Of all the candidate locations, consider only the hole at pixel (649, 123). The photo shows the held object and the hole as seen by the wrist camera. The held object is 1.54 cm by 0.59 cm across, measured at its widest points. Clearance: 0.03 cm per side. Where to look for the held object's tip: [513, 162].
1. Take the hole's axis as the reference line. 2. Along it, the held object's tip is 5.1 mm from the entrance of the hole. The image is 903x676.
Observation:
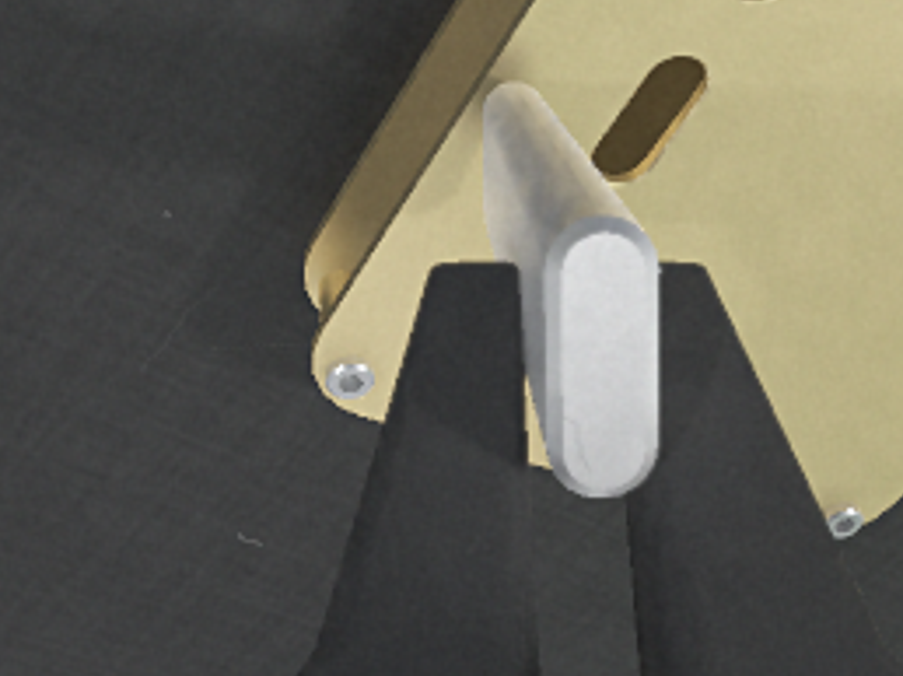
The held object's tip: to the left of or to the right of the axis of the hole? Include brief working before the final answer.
Tip at [513, 162], hole at [649, 123]
Gap along the axis ≈ 5.1 mm
Pushed straight in, it lands at [504, 131]
Its miss has a component of 138.7 px left
Scale that way ≈ 10.25 px/mm
Offset = 138.7 / 10.25 = 13.5 mm
Answer: left

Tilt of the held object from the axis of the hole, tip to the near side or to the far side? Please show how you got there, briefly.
If it were straight, the held object would be seen about 38° from end-on
It's seen about 11° from end-on
Its rear end leans 38 - 11 = 27° to the near side, so its tip points to the far side
Answer: far side

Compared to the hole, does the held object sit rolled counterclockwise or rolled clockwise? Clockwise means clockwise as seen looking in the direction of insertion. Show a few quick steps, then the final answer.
Across its tip, its midline runs from [490, 163] to [536, 161]
Matched to the hole, that would run from [493, 152] to [534, 172]
So it's rolled about 28° counterclockwise
Answer: counterclockwise

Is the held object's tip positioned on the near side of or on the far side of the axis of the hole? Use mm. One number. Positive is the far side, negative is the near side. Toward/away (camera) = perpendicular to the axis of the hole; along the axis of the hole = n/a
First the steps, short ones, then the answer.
Tip at [513, 162], hole at [649, 123]
Gap along the axis ≈ 5.1 mm
Pushed straight in, it lands at [504, 131]
Its miss has a component of 42.9 px to the near side
Scale that way ≈ 8.08 px/mm
Offset = 42.9 / 8.08 = 5.3 mm
Answer: -5.3
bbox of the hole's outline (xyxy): [592, 58, 708, 184]
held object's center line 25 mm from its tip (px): [538, 216]
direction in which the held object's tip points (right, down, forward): [-0.03, -0.19, 0.98]
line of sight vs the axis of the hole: 39 degrees
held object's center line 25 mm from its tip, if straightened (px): [568, 345]
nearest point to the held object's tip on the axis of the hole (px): [662, 153]
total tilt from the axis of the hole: 28 degrees
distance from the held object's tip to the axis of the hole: 14.5 mm
